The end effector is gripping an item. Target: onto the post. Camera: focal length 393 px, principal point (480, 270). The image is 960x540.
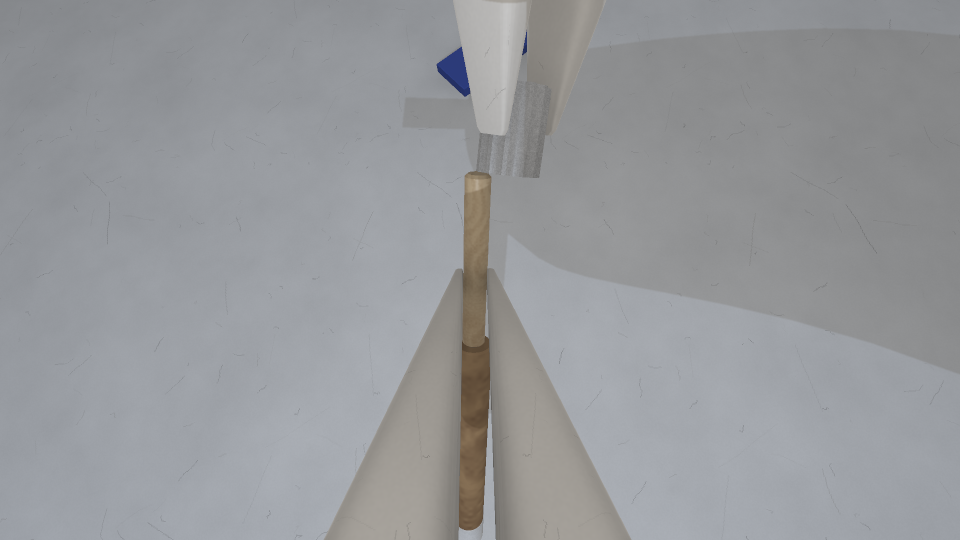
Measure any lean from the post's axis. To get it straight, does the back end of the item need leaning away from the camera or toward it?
Toward the camera

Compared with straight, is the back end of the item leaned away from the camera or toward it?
Away from the camera

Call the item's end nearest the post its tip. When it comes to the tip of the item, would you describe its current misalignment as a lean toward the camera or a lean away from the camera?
Toward

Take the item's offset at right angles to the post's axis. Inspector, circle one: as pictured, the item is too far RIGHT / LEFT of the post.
Right

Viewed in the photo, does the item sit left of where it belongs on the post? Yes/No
No

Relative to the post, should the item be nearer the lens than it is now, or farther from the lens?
Farther

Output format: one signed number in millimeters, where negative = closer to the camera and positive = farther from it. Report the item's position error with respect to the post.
-7

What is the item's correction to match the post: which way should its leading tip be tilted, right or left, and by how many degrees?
Right, 3.9 degrees

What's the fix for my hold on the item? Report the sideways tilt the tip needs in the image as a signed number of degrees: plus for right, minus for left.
3.9°
